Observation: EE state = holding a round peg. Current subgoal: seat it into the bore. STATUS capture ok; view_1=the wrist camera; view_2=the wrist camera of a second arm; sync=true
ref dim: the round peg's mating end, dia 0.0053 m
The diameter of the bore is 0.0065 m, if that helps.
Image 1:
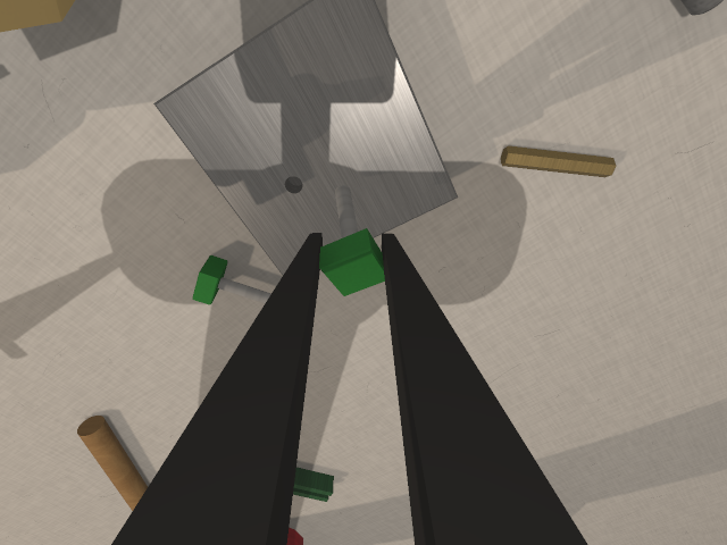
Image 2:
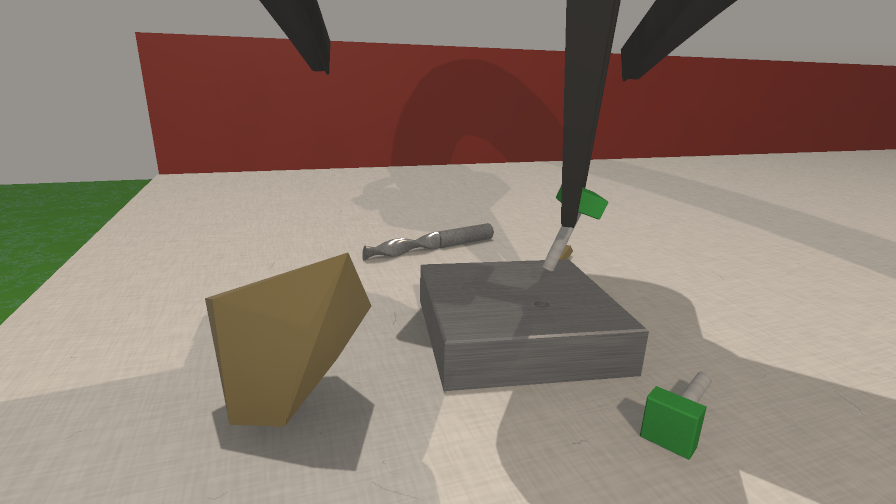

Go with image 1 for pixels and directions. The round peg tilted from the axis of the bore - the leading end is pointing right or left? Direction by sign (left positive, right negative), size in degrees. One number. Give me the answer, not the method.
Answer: 11
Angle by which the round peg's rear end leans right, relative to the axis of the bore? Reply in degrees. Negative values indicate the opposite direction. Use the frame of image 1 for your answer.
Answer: 11
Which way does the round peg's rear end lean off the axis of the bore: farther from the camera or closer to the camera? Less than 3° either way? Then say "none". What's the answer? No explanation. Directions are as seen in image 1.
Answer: Farther
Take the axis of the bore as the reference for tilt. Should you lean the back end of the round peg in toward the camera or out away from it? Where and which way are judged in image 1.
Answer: toward
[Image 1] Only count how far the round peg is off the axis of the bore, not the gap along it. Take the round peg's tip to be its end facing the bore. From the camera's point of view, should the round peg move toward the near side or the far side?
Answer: Toward the far side.
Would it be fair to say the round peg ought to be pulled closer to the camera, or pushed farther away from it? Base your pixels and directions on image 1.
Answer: pushed
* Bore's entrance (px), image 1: [293, 185]
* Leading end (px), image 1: [342, 191]
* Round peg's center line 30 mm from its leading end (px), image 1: [353, 256]
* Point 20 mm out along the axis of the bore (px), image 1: [285, 205]
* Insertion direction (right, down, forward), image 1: [-0.01, -0.52, 0.86]
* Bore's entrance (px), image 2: [541, 304]
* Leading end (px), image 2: [547, 268]
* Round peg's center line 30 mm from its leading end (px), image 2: [578, 206]
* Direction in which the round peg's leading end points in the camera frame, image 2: [-0.36, 0.88, 0.30]
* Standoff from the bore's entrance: 9.5 mm
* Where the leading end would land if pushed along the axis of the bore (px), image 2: [545, 287]
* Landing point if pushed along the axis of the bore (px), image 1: [343, 182]
